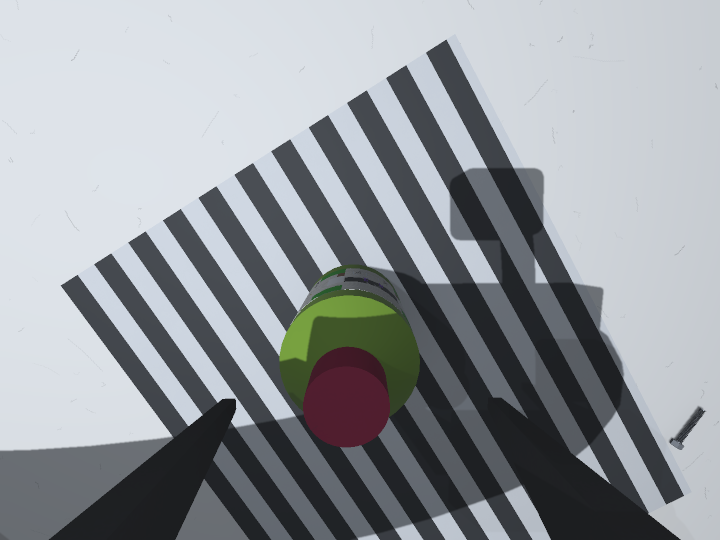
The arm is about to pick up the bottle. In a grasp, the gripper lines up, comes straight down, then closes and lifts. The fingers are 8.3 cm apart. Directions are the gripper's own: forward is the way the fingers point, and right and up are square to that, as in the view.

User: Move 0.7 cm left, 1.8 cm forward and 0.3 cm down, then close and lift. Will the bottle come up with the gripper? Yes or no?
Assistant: Yes

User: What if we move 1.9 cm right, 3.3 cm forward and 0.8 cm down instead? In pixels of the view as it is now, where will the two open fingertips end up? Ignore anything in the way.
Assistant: (307, 381) and (506, 380)
